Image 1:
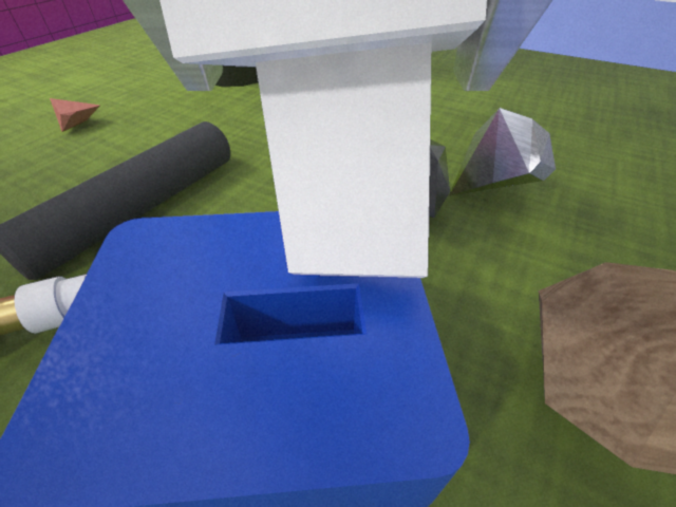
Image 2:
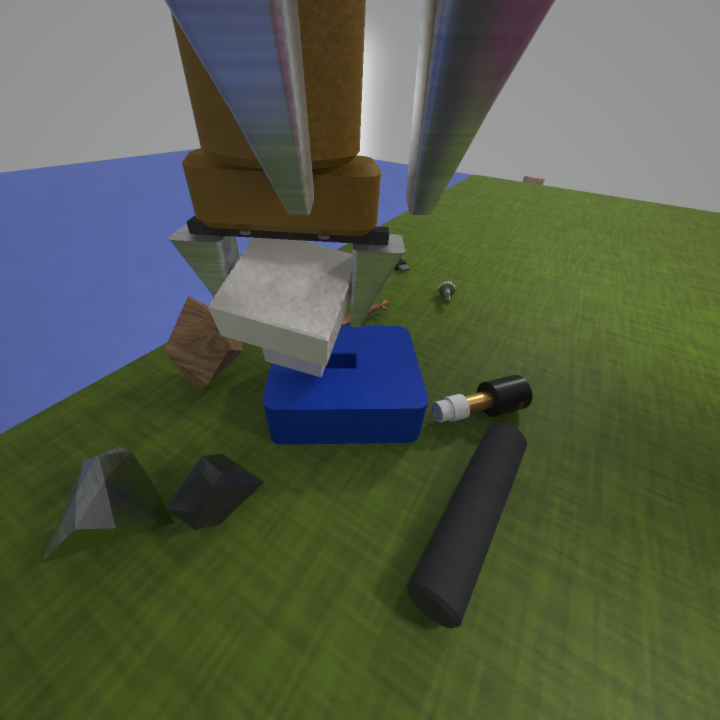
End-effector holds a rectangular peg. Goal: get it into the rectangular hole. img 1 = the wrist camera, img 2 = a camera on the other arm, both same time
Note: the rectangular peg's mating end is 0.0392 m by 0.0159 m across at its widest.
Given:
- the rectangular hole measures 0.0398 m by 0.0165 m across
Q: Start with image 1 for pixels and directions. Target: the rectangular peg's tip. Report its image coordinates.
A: (359, 265)

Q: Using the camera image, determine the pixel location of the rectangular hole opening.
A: (291, 312)

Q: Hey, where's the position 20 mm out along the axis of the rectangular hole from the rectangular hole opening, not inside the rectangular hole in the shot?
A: (284, 265)

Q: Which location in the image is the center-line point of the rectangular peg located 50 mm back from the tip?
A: (347, 81)

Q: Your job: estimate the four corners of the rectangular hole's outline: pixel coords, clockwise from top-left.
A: (226, 294), (356, 286), (362, 331), (218, 341)

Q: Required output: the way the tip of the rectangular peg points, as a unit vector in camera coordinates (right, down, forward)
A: [0.08, 0.91, 0.42]

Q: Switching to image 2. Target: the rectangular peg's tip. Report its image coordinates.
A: (297, 360)

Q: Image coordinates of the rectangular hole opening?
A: (328, 360)

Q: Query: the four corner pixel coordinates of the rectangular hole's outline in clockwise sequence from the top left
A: (302, 352), (355, 353), (356, 367), (300, 367)

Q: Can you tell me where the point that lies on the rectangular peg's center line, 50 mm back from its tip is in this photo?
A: (293, 316)

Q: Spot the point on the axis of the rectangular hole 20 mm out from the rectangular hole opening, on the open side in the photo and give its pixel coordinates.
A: (328, 337)

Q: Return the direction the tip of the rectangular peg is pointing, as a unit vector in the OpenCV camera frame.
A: [-0.12, 0.49, 0.87]

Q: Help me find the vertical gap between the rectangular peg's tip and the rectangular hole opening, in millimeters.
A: 8 mm

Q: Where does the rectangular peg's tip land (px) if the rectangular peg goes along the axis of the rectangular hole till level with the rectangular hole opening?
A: (298, 369)

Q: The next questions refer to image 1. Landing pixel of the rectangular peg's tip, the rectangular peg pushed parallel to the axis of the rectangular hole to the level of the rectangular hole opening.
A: (358, 282)

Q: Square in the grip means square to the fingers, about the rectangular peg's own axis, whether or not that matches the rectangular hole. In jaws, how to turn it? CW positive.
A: -12°

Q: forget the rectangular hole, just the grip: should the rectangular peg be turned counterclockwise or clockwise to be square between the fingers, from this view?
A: counterclockwise

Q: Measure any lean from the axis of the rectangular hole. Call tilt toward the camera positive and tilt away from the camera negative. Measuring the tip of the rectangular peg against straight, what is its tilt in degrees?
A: +21°

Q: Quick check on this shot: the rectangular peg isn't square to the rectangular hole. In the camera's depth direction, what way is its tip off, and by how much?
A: Toward the camera, 21°

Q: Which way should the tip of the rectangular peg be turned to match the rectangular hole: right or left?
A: Left

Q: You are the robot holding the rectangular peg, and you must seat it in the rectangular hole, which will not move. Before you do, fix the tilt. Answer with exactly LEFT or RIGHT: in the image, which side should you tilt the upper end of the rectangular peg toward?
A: RIGHT

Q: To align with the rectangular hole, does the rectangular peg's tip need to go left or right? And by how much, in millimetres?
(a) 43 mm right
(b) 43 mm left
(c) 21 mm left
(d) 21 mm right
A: c

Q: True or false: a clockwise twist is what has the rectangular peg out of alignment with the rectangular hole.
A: True

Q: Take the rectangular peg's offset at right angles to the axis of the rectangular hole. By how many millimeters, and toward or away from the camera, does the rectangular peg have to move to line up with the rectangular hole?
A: 10 mm toward the camera.

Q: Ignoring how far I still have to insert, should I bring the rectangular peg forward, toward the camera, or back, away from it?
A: I should bring it forward.
